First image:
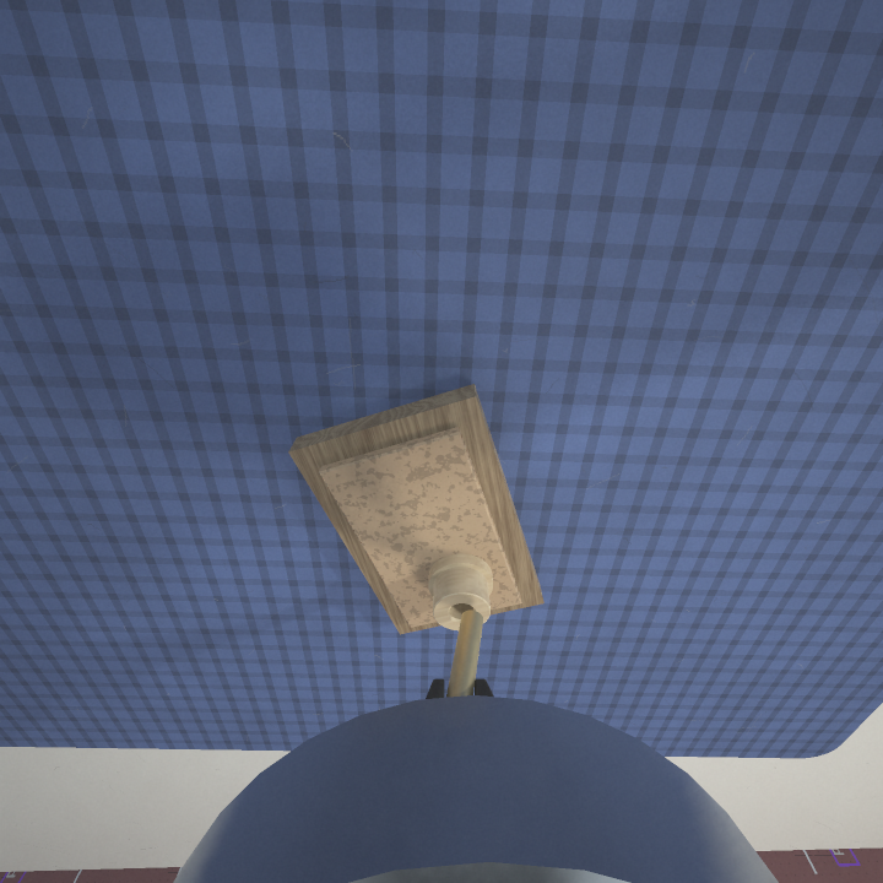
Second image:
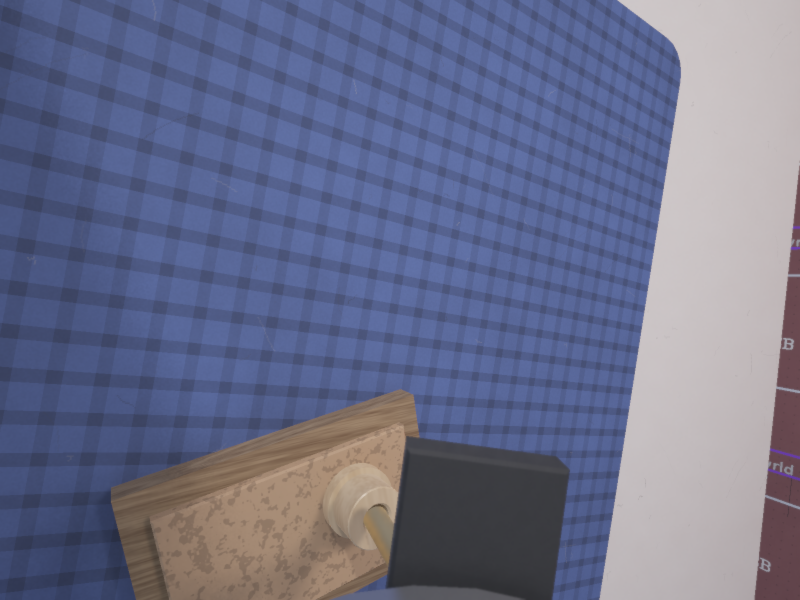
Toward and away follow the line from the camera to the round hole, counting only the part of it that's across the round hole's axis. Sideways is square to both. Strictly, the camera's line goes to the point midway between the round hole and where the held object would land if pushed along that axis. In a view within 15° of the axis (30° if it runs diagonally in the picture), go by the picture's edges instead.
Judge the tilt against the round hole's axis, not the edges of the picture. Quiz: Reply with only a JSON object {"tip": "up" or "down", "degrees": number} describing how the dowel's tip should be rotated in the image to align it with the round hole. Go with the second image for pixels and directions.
{"tip": "down", "degrees": 10.4}
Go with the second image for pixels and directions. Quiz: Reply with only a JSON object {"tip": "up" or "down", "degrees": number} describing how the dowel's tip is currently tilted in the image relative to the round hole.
{"tip": "up", "degrees": 10.4}
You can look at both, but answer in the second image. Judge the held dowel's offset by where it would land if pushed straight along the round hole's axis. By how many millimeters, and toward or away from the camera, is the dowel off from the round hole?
6 mm toward the camera.
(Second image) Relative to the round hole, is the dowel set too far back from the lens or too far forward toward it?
Too far forward toward the lens, 6 mm.
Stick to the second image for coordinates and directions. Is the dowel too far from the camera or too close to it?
Too close to the camera, by 6 mm.
